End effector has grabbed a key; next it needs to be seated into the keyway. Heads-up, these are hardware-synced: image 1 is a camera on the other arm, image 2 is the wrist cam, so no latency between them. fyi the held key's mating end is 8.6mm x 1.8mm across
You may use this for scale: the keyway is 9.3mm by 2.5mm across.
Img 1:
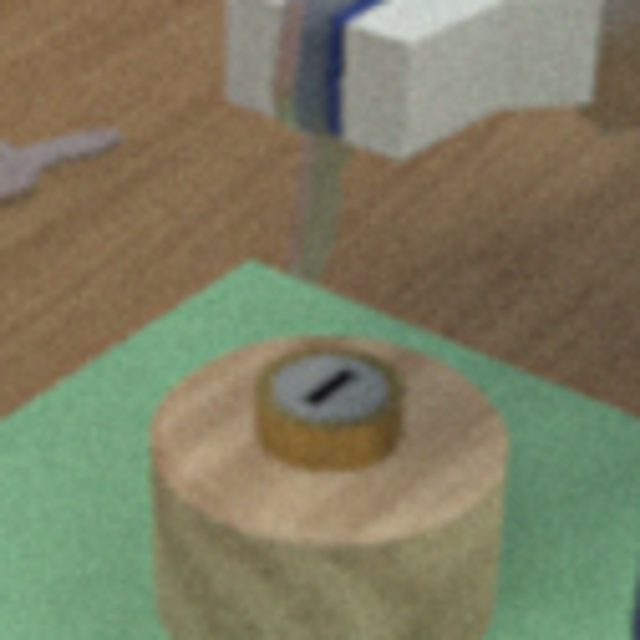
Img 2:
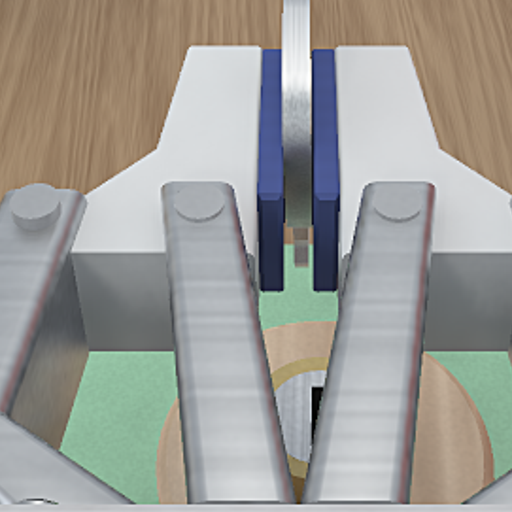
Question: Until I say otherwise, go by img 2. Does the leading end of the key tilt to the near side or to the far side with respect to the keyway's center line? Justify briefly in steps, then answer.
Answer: If it were straight, the key would be seen about 42° from end-on
It's seen about 32° from end-on
Its top leans 42 - 32 = 10° to the near side, so its leading end points to the far side
Answer: Far side

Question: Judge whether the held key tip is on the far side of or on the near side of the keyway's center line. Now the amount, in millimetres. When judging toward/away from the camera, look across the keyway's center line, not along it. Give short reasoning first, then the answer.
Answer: Img 2: leading end at (301, 258), keyway at (320, 415)
Img 1: leading end at (308, 279), keyway at (330, 387)
Let g be the gap along the axis, d the offset away from img 2's camera, and s the offset to the right in img 2
s ≈ -2.7 mm
In img 2 it looks 19.3 mm out along the axis: 0.57 g + 0.82 d + 0.01 s = 19.3
In img 1 it looks 12.8 mm out along the axis: 0.83 g - 0.46 d + 0.32 s = 12.8
Solving: g = 21.3 mm, d = 8.8 mm
Answer: 8.8 mm to the far side
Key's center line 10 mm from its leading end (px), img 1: (320, 201)
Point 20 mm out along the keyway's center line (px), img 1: (333, 252)
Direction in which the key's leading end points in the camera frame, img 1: [-0.12, 0.88, 0.46]
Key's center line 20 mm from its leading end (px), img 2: (299, 167)
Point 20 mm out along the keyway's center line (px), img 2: (322, 319)
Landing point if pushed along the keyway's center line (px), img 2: (301, 361)
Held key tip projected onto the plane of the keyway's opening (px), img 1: (306, 426)
